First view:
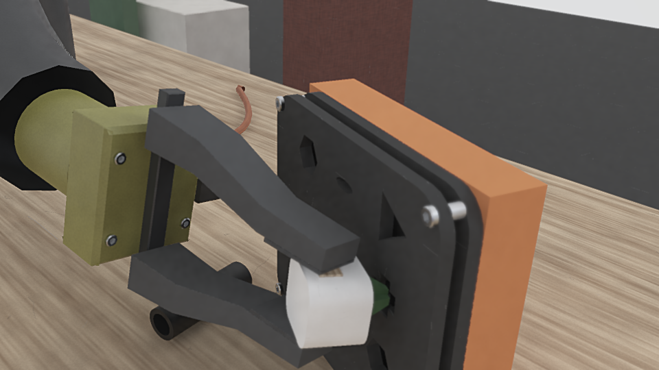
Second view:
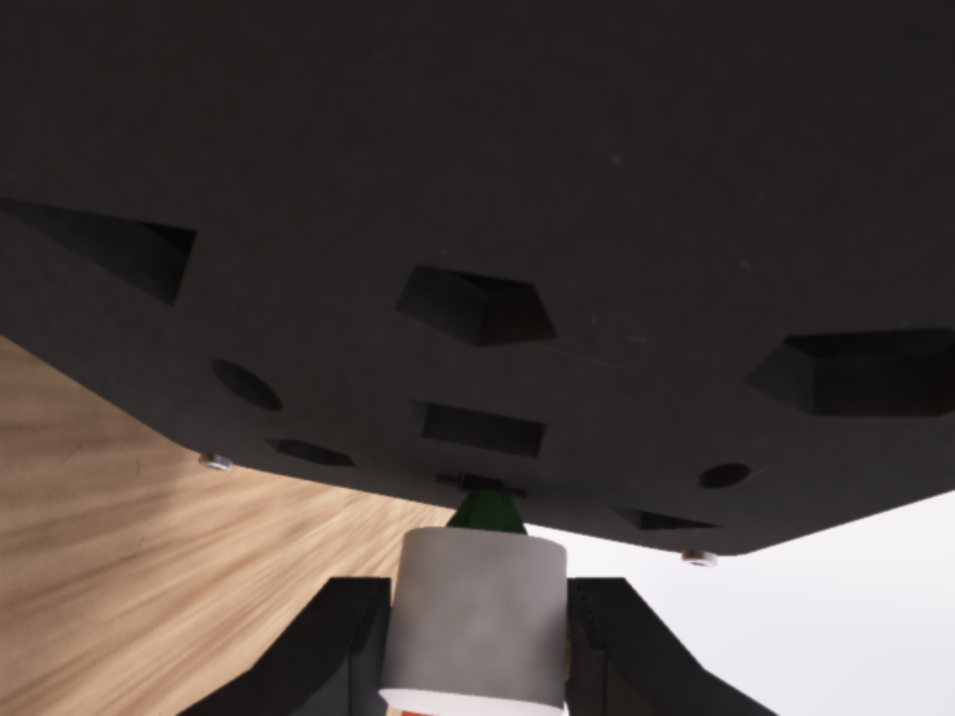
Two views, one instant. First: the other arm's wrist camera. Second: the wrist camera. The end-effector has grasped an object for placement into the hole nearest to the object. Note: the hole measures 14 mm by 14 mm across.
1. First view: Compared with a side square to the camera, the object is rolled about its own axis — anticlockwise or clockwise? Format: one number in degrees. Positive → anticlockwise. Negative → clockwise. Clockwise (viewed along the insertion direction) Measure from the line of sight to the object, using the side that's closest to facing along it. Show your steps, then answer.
Across its leading end, its midline runs from (384, 304) to (387, 287)
Square to the camera, that would run from (386, 305) to (385, 286)
So it's rolled about 34° clockwise
Answer: -34
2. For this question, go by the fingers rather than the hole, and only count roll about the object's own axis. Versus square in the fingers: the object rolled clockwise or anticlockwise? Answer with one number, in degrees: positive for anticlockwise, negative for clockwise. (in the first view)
-1
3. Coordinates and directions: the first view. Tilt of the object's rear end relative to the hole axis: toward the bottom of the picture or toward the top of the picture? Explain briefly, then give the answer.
Leading end at (385, 296)
30 mm back along its center line: (298, 300)
If it were straight, that would be at (303, 318)
The difference has a component of 19.1 px toward the top of the picture
At about 3.2 px/mm, that's 19.1 / 3.2 = 6.0 mm
Its rear end leans asin(6.0 / 30) = 12° that way, so its leading end points toward the bottom of the picture
Answer: up
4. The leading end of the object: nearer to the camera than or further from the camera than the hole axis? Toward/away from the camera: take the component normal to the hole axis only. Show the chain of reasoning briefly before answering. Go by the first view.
The first view: leading end at (385, 296), hole at (382, 295)
The second view: leading end at (489, 497), hole at (479, 486)
Let g be the gap along the axis, d the offset away from the first view's camera, and s the offset downward in the first view
s ≈ 0.5 mm
In the first view it looks -0.8 mm out along the axis: 0.89 g + 0.46 d = -0.8
In the second view it looks 2.0 mm across the axis (right is positive): -0.67 d - 0.74 s = 2.0
Solving: g = 0.9 mm, d = -3.5 mm
Answer: nearer
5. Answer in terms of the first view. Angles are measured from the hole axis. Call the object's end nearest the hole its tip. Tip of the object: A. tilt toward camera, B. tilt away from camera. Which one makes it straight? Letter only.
B
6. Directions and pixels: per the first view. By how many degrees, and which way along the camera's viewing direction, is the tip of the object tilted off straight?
5° toward the camera
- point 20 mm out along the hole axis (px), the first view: (330, 309)
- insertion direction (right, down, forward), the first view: [0.89, -0.16, 0.42]
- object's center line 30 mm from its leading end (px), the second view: (471, 705)
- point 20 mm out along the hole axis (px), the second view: (453, 619)
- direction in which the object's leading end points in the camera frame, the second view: [0.09, -0.83, 0.56]
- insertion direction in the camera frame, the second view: [0.19, -0.91, 0.38]
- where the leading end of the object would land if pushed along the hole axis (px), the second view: (490, 492)
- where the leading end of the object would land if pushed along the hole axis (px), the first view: (387, 295)
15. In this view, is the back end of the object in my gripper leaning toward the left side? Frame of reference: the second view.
No
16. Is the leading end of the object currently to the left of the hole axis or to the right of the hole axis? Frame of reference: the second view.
right
